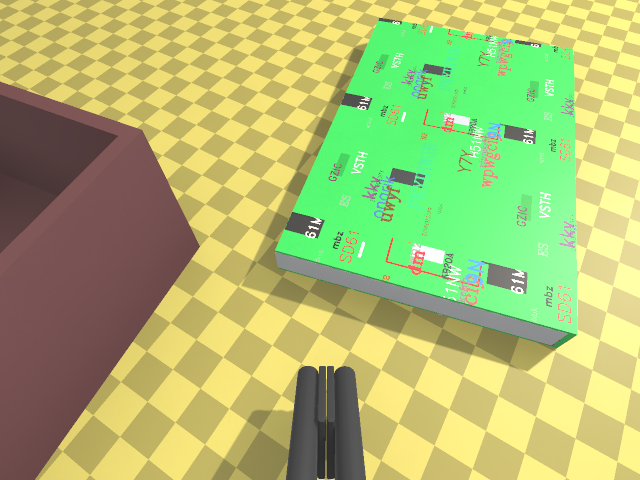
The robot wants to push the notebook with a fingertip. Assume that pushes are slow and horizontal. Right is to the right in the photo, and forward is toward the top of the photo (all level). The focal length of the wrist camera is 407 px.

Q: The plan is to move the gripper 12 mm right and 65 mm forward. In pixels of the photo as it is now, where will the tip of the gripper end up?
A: (358, 202)

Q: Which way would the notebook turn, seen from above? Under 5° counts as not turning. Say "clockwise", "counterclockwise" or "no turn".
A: clockwise
